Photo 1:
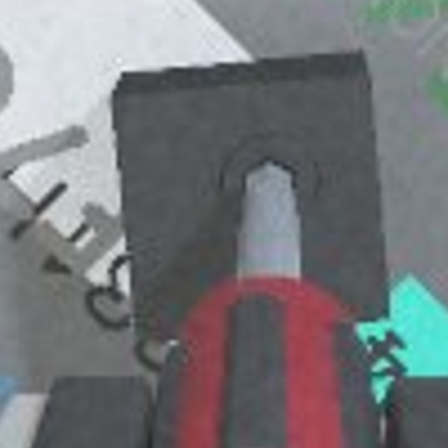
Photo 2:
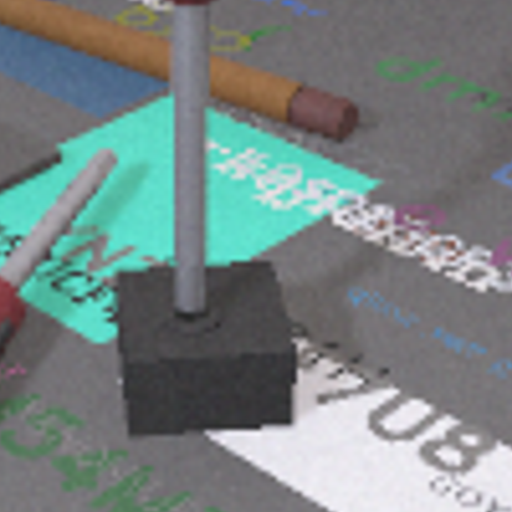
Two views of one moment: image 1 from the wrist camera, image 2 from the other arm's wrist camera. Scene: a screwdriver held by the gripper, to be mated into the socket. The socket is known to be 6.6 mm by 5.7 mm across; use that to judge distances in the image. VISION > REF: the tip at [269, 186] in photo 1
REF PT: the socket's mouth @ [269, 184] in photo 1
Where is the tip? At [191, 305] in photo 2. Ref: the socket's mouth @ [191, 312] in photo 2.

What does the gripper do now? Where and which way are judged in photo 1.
Turn the screwdriver 5.3° anticlockwise, as seen from its back end. Then push it straight in.
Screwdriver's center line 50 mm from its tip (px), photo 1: [269, 322]
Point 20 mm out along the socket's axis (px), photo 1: [269, 229]
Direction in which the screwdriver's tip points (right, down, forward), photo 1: [0.00, -0.17, 0.98]
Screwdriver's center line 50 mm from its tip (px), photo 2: [190, 44]
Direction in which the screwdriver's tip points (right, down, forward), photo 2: [0.02, 0.83, 0.56]
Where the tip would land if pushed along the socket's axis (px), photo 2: [191, 312]
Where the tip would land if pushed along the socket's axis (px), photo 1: [269, 183]
